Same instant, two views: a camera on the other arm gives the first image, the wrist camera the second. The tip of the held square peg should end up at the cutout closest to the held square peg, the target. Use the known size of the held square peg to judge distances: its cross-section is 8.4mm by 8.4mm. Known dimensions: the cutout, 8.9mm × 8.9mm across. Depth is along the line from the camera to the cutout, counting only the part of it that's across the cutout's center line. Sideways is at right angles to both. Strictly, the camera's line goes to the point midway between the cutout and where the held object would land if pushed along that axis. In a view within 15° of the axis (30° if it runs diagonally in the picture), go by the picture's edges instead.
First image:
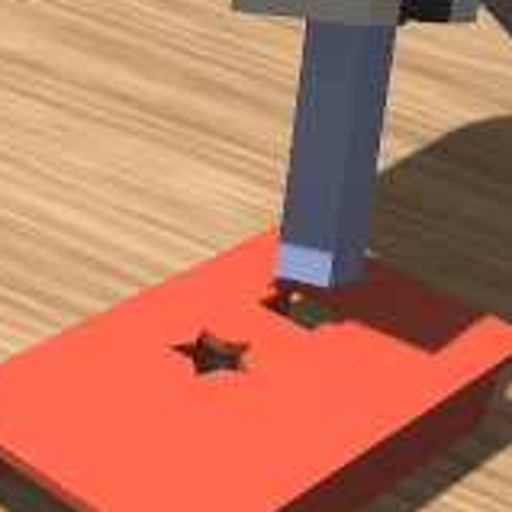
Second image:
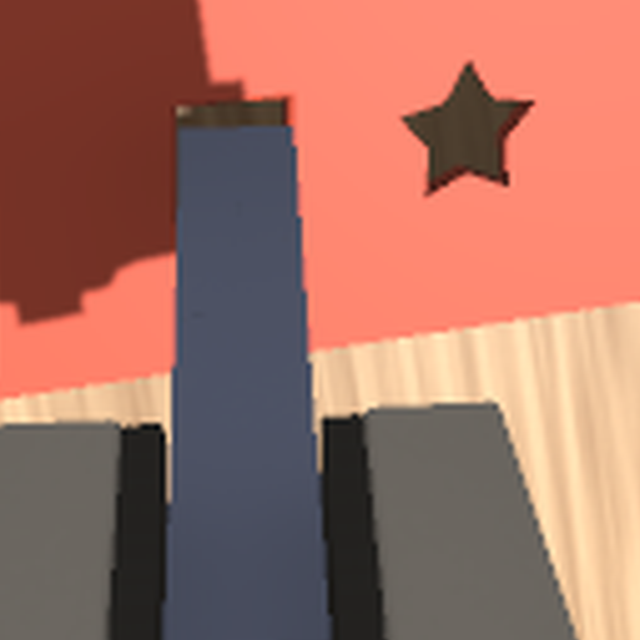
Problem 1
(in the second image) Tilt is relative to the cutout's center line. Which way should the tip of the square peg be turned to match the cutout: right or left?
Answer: Left

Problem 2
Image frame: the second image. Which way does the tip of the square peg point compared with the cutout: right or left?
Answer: Right

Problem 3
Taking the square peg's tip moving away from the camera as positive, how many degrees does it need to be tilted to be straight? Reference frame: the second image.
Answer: 6°

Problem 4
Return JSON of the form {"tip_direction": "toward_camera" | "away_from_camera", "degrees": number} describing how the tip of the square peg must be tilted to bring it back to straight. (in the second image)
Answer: {"tip_direction": "away_from_camera", "degrees": 6}

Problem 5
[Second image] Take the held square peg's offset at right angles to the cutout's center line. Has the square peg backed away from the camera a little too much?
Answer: No
